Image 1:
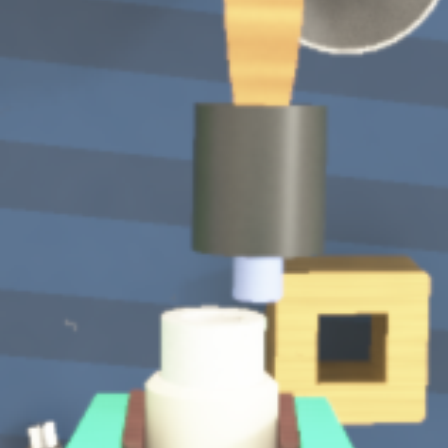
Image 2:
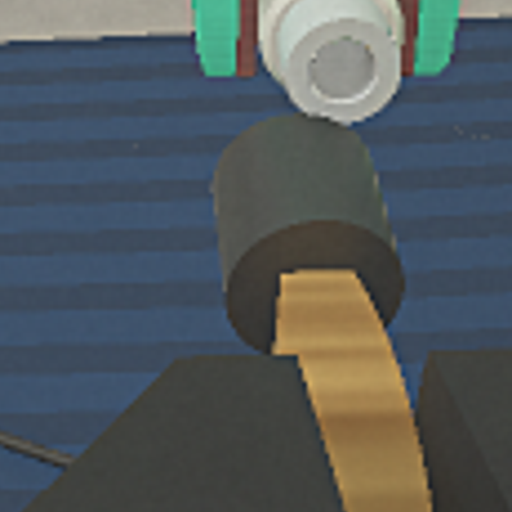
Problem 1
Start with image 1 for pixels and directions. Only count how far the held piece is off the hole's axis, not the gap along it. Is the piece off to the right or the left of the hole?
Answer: It's off to the right.
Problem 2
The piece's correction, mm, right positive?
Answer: -5 mm
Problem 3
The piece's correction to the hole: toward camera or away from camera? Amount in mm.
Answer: Toward camera, 8 mm.
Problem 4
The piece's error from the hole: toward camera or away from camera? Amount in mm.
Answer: Away from camera, 8 mm.
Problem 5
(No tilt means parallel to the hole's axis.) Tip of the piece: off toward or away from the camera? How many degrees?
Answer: Toward, 1.9°
